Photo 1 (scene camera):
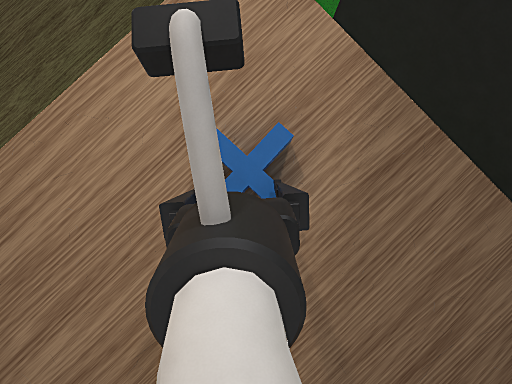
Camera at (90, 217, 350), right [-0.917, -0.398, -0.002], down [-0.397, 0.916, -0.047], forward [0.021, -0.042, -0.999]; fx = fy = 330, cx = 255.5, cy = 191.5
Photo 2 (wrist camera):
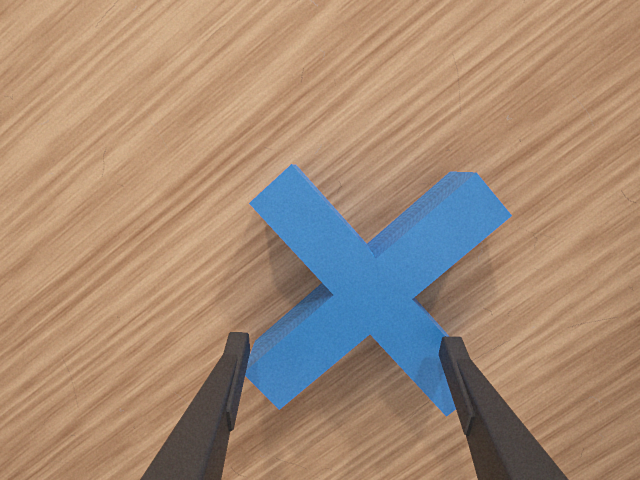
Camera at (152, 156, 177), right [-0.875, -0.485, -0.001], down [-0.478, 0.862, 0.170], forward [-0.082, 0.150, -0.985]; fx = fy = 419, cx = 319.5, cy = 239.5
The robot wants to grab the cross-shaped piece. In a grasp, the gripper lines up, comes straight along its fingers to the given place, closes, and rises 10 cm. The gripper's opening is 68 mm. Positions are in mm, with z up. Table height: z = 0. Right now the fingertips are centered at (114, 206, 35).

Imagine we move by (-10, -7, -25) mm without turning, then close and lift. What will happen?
A finger hits the cross-shaped piece on the way in.

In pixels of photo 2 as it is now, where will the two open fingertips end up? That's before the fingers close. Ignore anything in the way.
(290, 314) and (453, 317)

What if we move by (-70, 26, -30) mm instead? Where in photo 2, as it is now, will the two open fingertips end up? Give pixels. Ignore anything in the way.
(373, 433) and (523, 436)

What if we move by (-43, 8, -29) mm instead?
(339, 374) and (495, 377)

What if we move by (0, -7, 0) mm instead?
(259, 325) and (450, 328)

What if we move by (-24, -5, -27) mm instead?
(316, 333) and (476, 336)

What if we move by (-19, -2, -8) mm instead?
(301, 350) and (479, 354)

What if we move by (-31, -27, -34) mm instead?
(354, 291) and (510, 294)
